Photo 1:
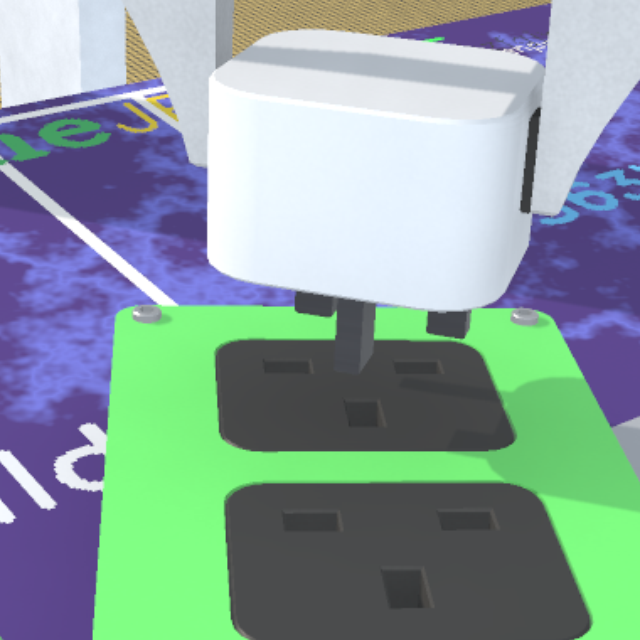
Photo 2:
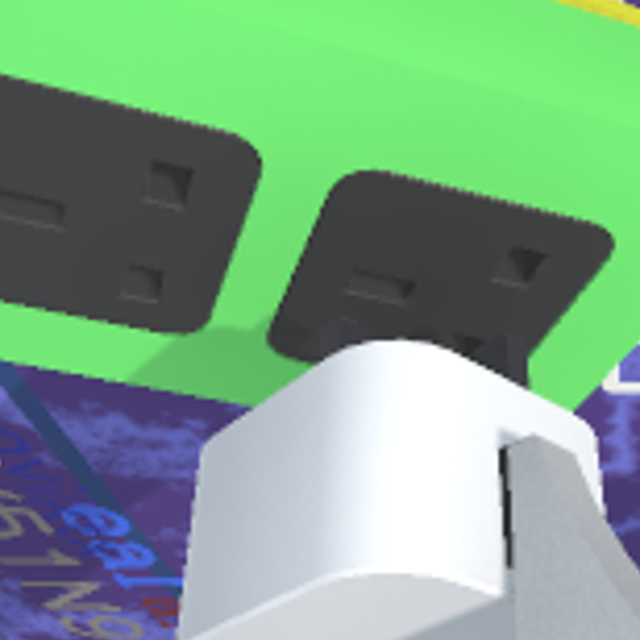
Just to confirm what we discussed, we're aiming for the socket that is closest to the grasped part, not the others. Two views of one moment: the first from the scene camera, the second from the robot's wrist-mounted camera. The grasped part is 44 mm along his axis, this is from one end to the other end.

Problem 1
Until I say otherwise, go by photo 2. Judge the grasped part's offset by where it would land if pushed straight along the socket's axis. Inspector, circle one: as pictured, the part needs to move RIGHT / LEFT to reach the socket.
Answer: Right
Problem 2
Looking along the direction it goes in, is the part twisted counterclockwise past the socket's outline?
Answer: No.
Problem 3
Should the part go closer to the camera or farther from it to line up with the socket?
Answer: Farther
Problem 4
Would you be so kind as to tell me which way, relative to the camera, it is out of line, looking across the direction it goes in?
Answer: Toward the camera
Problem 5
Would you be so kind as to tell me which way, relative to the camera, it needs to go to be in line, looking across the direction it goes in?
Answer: Away from the camera
